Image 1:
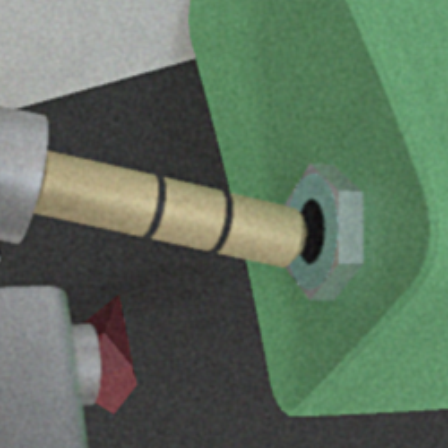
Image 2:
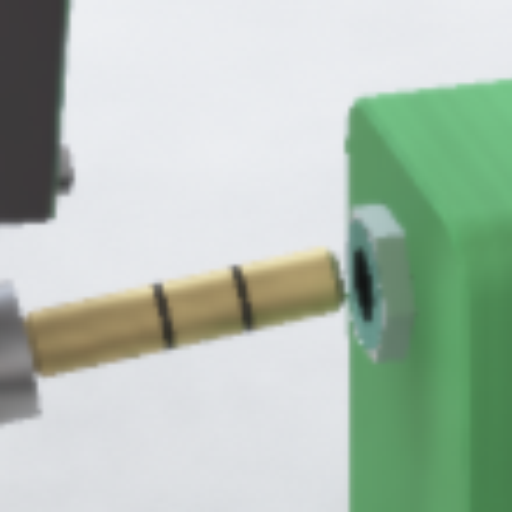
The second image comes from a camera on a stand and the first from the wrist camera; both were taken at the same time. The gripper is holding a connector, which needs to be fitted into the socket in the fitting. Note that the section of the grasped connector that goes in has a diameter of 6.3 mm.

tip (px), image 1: (295, 239)
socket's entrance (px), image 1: (310, 231)
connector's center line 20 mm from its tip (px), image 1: (124, 200)
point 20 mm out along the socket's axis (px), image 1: (139, 226)
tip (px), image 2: (340, 276)
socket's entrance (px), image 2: (363, 285)
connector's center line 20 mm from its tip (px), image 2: (131, 323)
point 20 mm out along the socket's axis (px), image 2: (155, 311)
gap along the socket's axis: 2.2 mm
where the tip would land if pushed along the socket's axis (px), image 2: (363, 274)
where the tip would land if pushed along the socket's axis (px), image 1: (313, 239)
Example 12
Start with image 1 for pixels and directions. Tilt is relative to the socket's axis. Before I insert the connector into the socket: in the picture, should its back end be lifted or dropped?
Dropped
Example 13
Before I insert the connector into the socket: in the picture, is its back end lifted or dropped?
Lifted
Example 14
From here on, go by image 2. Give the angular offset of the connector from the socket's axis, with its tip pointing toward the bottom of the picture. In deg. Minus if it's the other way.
-5
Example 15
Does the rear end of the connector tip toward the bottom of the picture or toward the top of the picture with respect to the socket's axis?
down
